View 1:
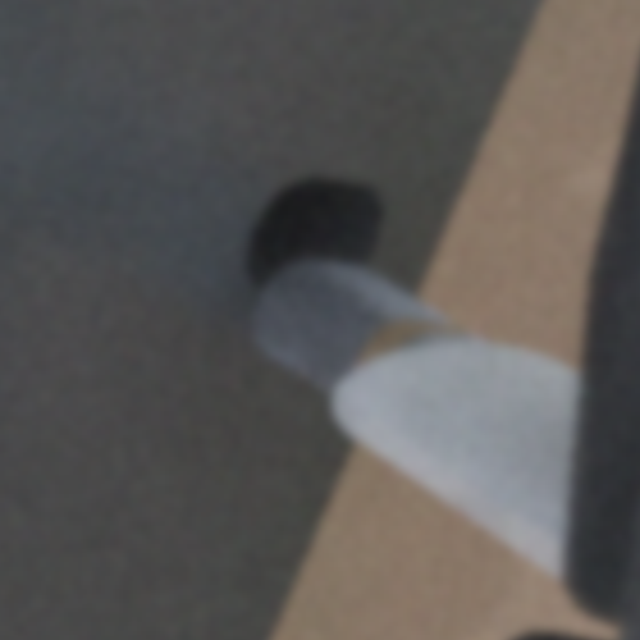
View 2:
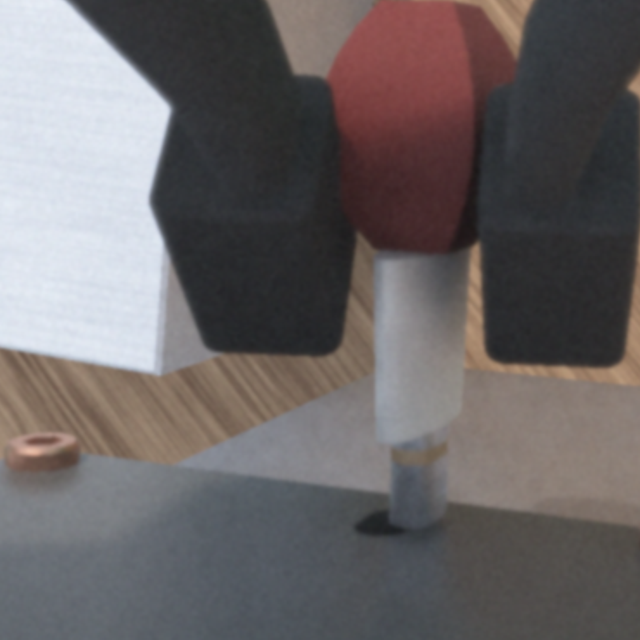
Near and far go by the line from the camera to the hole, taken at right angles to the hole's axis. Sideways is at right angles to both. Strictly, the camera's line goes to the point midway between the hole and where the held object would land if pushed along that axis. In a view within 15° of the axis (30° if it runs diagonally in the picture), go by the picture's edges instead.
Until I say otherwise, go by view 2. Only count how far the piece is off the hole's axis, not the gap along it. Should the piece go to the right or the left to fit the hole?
It should go to the left.

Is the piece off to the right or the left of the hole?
It's off to the right.

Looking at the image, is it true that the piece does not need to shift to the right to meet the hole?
Yes
